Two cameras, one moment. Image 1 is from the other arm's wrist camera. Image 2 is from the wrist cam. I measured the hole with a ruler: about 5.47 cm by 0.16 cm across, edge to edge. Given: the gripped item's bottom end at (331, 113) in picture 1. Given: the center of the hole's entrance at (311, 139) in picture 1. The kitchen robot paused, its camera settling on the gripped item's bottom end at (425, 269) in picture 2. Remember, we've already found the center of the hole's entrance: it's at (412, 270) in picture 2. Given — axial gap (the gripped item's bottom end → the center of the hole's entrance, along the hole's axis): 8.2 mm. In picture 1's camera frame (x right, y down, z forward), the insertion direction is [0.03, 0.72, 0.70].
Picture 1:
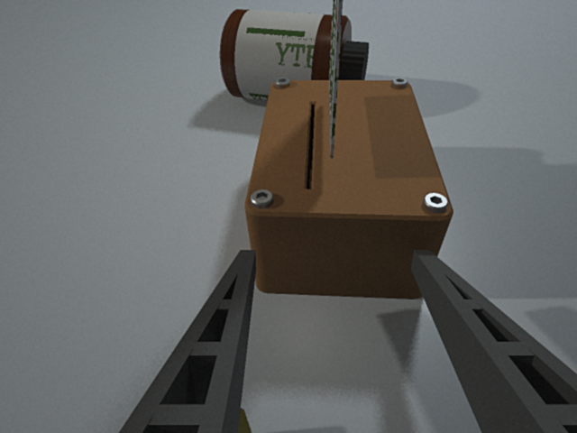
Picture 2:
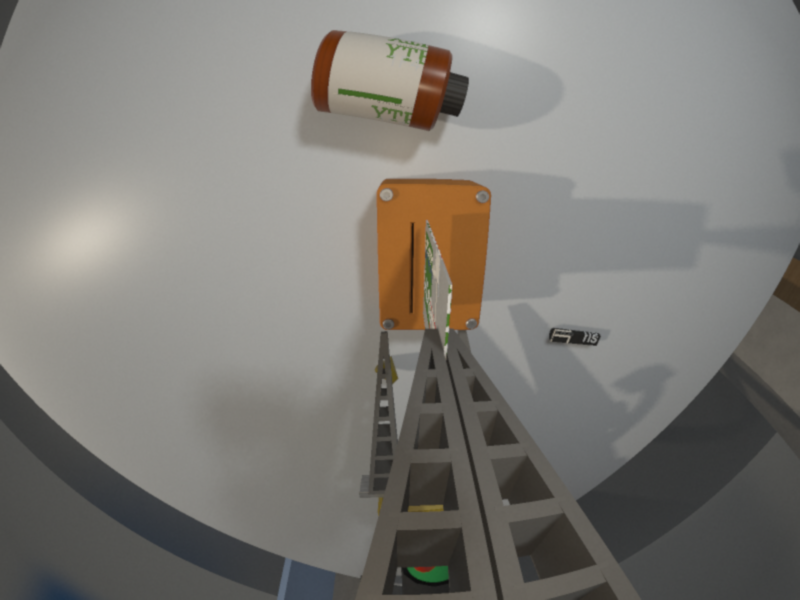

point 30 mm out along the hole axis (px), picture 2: (414, 292)
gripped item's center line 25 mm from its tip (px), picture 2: (429, 287)
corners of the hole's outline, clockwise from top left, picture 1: (311, 103), (314, 103), (311, 186), (306, 186)
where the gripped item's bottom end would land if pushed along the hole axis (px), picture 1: (330, 133)
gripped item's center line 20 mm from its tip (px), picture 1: (333, 57)
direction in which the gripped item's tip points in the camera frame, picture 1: [0.03, 0.72, 0.70]
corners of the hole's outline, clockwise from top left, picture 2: (411, 224), (414, 224), (412, 312), (410, 312)
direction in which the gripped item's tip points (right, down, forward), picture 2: [0.00, -0.43, 0.90]
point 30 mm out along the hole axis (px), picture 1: (312, 56)

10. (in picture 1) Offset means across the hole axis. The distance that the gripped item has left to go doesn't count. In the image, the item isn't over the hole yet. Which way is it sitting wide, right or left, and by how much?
Right, 6.8 mm

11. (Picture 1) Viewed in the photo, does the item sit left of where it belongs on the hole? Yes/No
No

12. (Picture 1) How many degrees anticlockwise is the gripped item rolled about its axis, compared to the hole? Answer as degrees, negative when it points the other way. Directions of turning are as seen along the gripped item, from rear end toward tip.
0

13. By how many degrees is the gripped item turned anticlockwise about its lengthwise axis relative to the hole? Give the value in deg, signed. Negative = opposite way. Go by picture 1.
0

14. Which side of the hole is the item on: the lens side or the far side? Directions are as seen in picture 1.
the far side

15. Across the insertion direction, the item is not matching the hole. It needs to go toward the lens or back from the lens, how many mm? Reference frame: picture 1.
Toward the lens, 4.0 mm.
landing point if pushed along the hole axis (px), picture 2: (424, 264)
